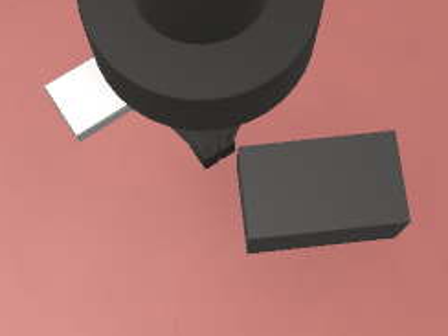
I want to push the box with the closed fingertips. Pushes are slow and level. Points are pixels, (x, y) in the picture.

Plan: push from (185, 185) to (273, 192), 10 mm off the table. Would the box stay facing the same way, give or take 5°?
Yes.
